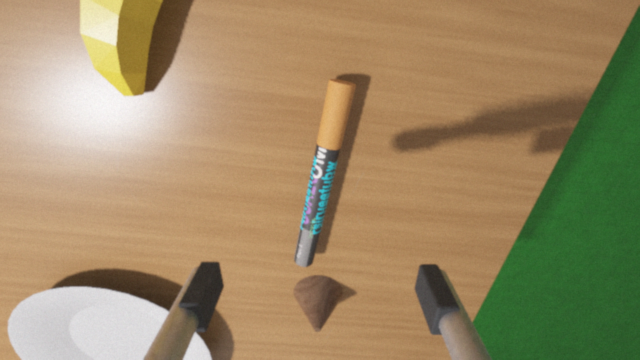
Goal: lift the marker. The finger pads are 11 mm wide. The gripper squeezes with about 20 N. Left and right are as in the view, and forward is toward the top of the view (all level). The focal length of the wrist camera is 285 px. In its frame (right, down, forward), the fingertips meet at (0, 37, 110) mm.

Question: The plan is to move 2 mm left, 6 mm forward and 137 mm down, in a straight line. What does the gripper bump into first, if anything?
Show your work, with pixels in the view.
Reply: Path of the gripper's tip: (319, 275) to (318, 142)
Height above the table: 103 mm to -34 mm
After 104 mm, a finger hits the table at (382, 152).
Answer: The table
